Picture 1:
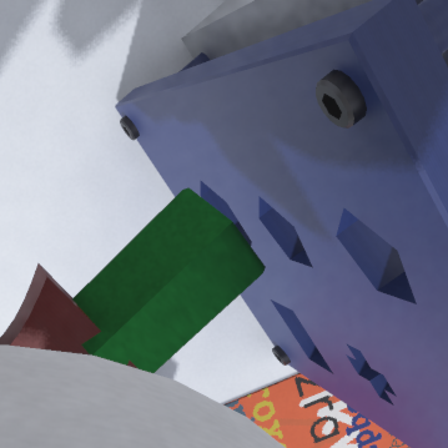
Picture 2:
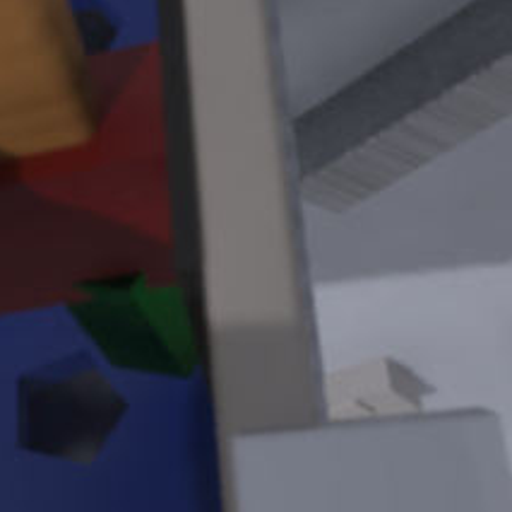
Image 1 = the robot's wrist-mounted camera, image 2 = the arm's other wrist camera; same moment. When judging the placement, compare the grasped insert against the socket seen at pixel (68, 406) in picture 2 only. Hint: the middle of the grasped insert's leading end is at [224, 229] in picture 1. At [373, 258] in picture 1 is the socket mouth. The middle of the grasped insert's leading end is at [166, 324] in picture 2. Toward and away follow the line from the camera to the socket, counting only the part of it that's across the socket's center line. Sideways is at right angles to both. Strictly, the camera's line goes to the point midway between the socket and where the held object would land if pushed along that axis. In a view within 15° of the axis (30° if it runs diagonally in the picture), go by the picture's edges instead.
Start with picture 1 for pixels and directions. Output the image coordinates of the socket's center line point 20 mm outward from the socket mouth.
[237, 355]
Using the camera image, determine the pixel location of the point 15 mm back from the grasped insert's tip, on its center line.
[137, 313]
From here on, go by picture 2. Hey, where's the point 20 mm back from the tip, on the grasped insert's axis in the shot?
[112, 242]
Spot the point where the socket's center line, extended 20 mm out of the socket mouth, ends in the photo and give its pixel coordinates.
[28, 335]
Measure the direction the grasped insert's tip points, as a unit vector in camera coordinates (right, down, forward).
[0.36, 0.49, 0.79]
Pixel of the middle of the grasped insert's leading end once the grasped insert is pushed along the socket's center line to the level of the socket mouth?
[181, 368]
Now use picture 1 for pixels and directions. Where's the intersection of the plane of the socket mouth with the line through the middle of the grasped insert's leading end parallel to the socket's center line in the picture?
[307, 165]
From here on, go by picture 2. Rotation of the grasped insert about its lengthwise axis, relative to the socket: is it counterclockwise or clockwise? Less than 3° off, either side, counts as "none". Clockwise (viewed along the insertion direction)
none
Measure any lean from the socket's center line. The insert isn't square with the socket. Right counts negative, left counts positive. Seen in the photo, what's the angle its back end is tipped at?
6°
